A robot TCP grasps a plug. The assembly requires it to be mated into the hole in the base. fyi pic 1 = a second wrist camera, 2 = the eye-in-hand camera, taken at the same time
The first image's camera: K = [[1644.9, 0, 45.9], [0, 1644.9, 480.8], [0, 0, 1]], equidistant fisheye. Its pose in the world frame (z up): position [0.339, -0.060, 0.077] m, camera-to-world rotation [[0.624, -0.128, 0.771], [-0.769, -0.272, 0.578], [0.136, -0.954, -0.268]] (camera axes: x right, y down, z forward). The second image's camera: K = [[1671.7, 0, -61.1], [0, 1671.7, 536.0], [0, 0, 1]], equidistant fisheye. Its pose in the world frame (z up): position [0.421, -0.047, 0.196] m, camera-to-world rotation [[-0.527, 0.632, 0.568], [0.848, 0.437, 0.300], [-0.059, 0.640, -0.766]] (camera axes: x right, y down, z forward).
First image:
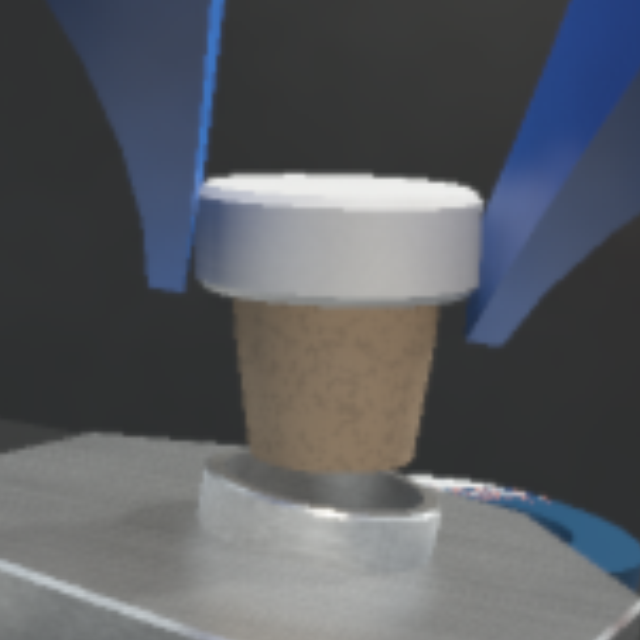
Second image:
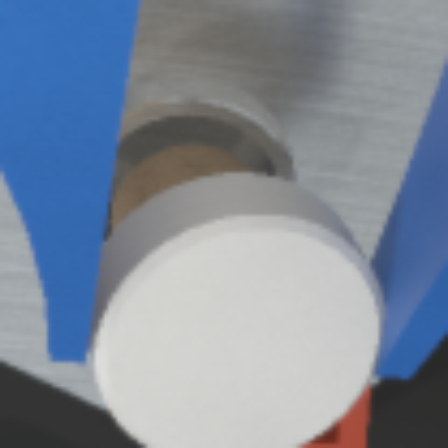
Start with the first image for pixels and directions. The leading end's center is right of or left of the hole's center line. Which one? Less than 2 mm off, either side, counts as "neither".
neither
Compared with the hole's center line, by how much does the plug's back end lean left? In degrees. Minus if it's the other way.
8
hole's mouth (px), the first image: (324, 479)
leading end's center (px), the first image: (331, 452)
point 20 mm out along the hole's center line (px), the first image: (359, 285)
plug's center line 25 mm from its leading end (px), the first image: (338, 204)
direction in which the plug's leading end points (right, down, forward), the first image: [0.00, 0.97, 0.26]
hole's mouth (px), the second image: (186, 200)
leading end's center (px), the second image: (186, 213)
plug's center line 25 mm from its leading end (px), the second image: (240, 340)
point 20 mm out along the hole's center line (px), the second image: (199, 297)
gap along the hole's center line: 3 mm
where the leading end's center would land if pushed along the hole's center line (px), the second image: (185, 200)
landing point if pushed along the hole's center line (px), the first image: (326, 480)
